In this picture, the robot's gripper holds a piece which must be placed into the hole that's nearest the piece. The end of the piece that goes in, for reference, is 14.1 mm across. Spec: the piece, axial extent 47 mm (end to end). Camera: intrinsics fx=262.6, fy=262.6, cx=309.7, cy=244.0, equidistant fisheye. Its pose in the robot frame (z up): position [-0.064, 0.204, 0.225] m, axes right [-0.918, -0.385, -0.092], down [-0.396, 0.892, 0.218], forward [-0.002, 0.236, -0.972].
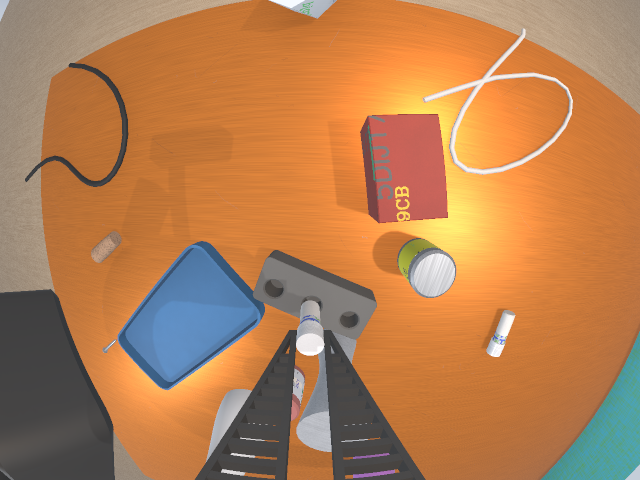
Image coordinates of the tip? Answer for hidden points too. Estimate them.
[310, 308]
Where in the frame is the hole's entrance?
[311, 305]
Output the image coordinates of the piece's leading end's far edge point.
[308, 315]
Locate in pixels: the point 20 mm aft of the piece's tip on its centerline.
[310, 321]
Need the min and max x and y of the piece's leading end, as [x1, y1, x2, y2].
[301, 300, 318, 315]
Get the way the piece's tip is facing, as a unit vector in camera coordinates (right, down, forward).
[0.00, -0.26, 0.97]
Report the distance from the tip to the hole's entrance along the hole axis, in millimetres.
3.6
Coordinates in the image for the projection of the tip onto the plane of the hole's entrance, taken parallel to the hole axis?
[310, 305]
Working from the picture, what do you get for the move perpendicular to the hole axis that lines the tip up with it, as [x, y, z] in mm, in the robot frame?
[-0.8, -0.8, 0.0]
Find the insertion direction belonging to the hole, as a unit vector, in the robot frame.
[0.00, 0.00, -1.00]
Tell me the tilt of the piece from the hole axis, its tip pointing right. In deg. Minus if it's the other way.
-6
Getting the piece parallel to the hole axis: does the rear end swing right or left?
Left
